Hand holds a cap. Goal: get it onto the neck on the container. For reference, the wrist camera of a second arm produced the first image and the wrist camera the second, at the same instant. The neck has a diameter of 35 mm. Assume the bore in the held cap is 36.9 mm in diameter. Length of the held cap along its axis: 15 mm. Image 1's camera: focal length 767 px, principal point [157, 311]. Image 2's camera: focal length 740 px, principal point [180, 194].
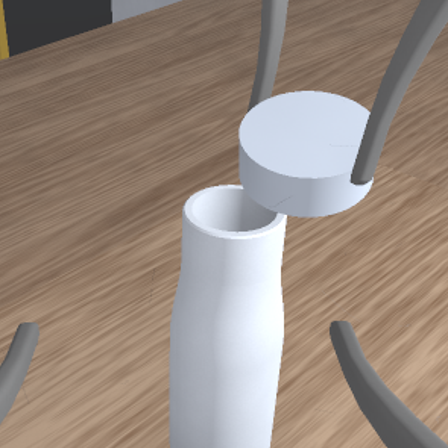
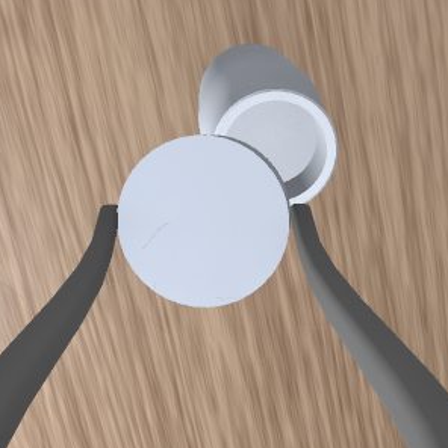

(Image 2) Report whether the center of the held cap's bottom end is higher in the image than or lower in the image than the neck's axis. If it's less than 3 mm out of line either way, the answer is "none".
lower
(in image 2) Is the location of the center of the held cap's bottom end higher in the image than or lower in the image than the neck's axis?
lower
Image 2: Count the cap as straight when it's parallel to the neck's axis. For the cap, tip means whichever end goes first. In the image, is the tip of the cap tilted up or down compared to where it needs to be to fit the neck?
down
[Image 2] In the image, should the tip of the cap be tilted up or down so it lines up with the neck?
up
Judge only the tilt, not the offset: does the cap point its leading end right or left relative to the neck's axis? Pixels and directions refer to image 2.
right
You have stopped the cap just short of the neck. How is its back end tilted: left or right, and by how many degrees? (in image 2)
Left, 8°
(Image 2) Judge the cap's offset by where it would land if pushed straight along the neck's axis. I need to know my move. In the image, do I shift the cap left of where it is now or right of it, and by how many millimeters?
Right of it, 18 mm
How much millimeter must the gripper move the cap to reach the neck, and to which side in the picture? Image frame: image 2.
18 mm to the right
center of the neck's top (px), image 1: [234, 209]
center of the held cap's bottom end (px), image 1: [305, 172]
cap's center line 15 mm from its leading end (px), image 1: [308, 133]
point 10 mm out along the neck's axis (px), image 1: [236, 182]
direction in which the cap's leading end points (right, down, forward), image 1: [0.08, 0.63, 0.77]
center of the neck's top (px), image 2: [274, 152]
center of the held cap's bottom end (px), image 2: [209, 214]
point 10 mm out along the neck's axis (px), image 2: [278, 160]
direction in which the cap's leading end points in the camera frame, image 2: [0.17, -0.09, 0.98]
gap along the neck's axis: 18 mm
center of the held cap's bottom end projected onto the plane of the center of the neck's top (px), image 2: [209, 195]
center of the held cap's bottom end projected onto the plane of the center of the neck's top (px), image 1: [299, 221]
